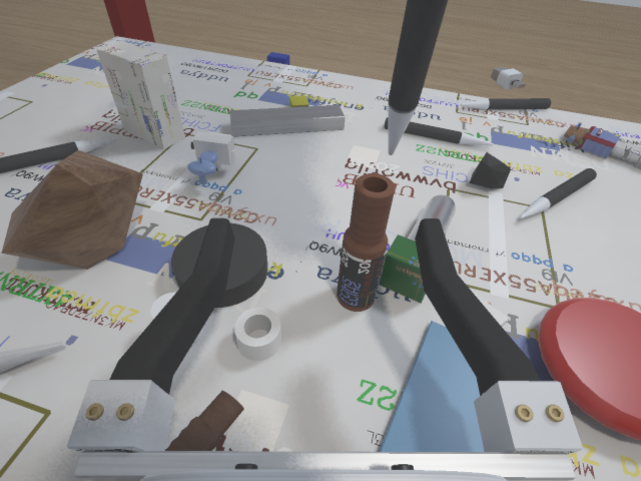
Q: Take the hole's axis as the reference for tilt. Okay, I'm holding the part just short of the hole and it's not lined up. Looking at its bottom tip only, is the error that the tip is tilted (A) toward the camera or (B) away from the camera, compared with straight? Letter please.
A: B

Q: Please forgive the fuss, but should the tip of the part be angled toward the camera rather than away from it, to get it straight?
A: Yes

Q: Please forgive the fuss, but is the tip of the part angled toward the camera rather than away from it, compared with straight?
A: No

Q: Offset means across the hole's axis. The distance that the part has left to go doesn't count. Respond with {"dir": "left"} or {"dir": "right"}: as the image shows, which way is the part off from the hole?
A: {"dir": "right"}

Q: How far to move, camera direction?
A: 5.9 mm toward the camera.

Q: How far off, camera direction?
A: 5.9 mm too far from the camera.

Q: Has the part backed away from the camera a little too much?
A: Yes
